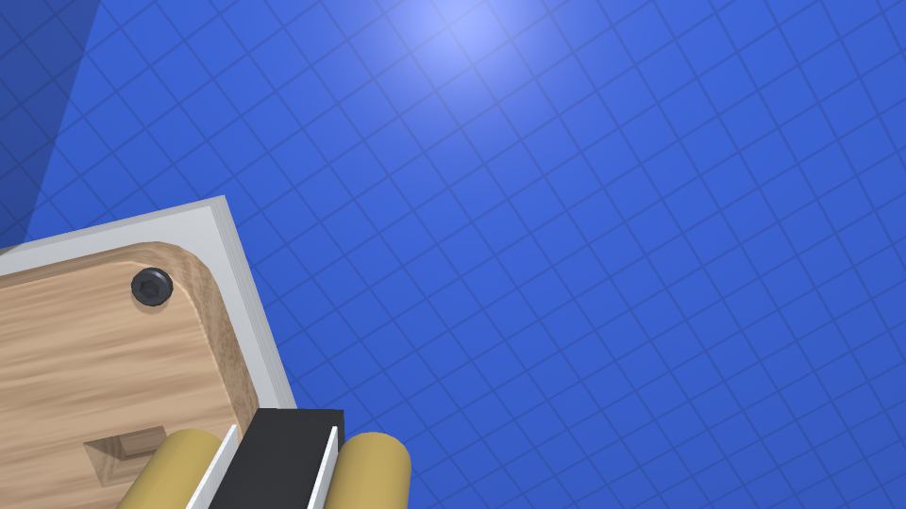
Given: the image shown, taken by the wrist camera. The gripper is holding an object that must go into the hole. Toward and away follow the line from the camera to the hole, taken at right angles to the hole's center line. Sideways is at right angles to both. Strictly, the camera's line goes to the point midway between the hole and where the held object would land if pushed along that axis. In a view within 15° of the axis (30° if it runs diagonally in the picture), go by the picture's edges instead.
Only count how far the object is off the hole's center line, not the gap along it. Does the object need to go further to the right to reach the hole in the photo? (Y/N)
N
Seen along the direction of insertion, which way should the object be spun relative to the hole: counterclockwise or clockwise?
It should be spun counterclockwise.
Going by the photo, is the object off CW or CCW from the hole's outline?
It's off 15° CW.
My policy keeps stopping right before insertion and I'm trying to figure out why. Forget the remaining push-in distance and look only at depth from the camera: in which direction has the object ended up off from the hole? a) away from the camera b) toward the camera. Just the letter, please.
b
